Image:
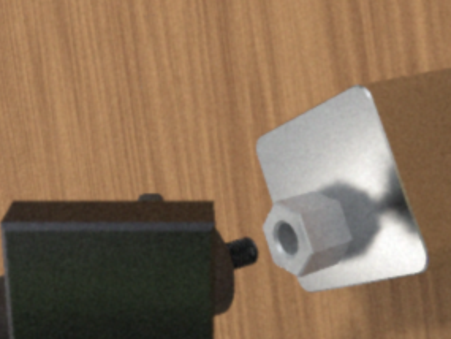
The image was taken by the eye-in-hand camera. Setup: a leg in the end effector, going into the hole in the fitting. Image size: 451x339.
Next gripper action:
Shift the leg 0.5 mm to the near side. Then push it straight in.
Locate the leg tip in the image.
(250, 250)
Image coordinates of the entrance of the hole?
(285, 239)
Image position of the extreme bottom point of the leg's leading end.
(255, 263)
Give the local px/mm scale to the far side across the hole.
2.7
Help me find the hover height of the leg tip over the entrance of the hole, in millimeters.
8.9 mm
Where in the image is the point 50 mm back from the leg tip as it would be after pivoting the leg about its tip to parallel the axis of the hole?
(18, 322)
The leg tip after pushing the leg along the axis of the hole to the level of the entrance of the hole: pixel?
(284, 239)
